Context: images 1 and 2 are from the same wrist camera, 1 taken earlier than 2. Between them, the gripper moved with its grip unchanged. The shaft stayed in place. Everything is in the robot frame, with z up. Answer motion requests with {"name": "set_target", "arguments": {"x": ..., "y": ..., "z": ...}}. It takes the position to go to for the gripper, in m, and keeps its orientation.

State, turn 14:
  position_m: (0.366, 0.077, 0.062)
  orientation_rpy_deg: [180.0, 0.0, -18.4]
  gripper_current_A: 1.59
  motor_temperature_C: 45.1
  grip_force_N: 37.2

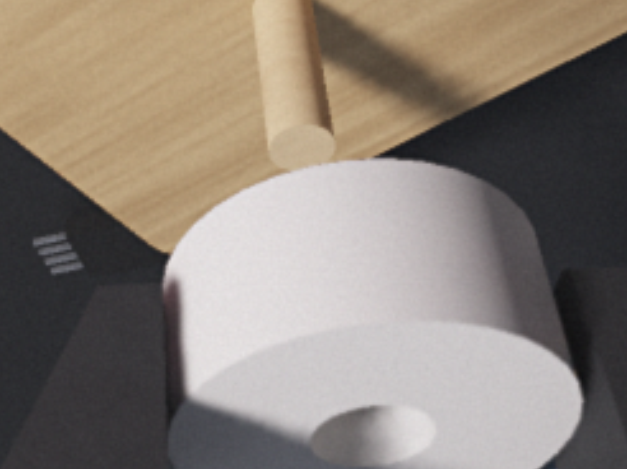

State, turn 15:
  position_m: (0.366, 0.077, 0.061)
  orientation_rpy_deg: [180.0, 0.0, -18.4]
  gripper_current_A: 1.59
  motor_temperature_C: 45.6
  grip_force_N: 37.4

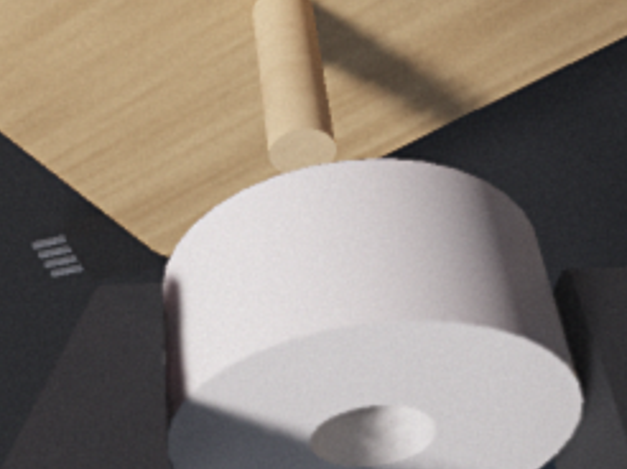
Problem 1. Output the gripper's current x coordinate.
0.366

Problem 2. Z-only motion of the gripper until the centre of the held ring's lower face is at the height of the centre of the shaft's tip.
{"name": "set_target", "arguments": {"x": 0.366, "y": 0.077, "z": 0.041}}

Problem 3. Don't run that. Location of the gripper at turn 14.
(0.366, 0.077, 0.062)

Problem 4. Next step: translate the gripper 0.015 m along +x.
{"name": "set_target", "arguments": {"x": 0.381, "y": 0.077, "z": 0.061}}
